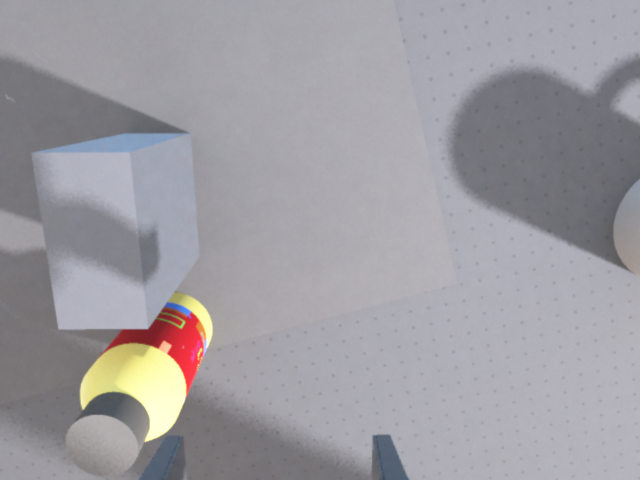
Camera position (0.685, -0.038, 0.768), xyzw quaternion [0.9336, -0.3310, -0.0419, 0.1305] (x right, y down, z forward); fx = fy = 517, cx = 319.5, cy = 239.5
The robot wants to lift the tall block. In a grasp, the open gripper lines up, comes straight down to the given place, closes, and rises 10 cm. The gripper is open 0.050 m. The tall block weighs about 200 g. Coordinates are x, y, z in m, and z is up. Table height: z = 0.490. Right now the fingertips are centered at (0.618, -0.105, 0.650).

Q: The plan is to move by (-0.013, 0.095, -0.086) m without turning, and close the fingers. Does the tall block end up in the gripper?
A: Yes

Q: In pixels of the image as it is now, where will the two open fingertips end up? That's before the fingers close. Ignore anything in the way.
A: (47, 170) and (175, 170)

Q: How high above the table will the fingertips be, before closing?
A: 0.074 m

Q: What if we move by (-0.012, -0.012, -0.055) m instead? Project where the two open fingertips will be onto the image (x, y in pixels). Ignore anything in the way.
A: (218, 400) and (350, 400)

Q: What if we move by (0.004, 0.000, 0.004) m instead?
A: (193, 461) and (387, 460)

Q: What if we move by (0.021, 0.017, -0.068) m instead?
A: (240, 279) and (371, 279)

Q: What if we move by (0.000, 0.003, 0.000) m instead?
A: (177, 452) and (365, 451)

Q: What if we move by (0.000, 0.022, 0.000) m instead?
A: (128, 405) and (321, 404)

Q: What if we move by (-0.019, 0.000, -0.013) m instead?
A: (148, 465) and (316, 464)
